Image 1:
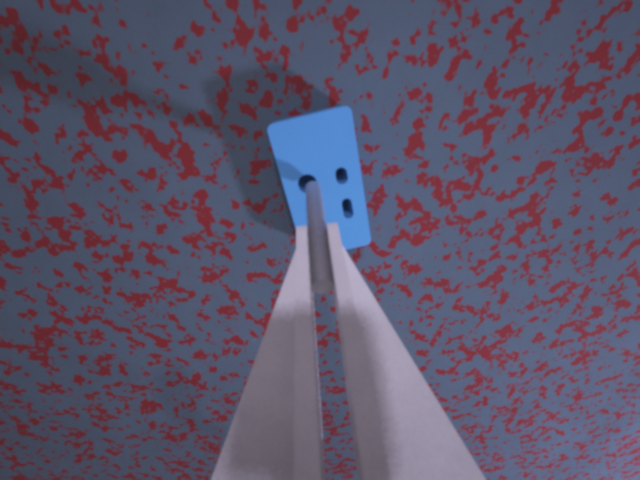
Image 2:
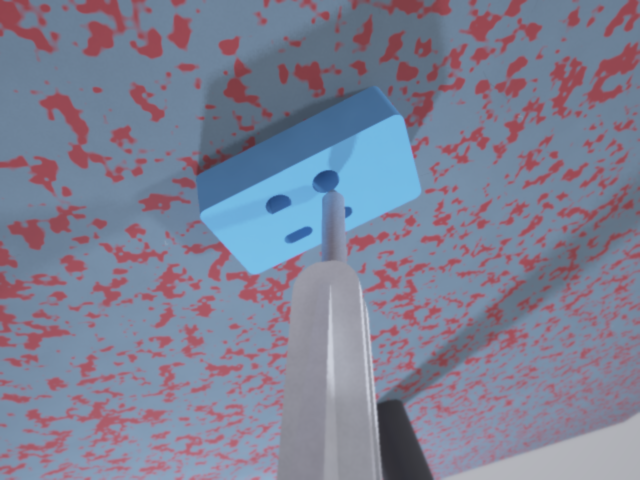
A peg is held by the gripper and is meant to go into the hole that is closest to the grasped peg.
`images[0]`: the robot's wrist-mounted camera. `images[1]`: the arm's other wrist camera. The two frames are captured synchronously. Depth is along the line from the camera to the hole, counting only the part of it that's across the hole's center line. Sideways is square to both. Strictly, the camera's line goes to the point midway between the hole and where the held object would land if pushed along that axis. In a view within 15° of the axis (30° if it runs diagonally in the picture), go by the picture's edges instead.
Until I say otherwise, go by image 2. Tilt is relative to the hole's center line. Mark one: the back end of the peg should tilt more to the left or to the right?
right
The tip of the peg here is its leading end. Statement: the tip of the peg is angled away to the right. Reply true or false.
true
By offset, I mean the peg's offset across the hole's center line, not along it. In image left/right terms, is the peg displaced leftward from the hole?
No
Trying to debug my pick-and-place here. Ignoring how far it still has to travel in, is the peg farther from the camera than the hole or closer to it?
Farther
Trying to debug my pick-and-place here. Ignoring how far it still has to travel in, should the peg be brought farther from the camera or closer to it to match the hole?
Closer
